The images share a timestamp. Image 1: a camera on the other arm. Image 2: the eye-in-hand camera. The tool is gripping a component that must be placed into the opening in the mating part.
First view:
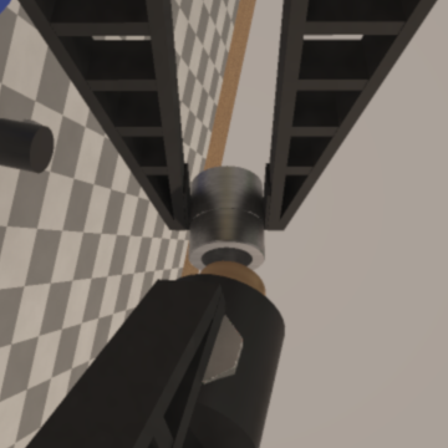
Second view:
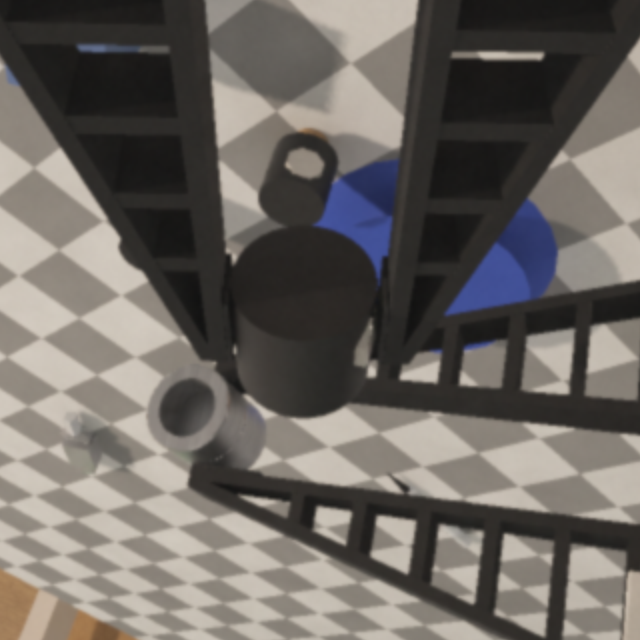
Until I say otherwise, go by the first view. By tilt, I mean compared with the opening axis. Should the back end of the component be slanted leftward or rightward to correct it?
It should be slanted rightward.
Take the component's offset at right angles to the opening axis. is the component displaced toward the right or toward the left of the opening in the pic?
toward the right
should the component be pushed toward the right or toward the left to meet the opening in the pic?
toward the left
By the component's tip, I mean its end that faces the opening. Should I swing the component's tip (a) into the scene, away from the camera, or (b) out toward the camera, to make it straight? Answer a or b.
b
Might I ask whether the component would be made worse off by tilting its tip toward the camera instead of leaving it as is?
No
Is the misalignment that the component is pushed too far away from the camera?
No
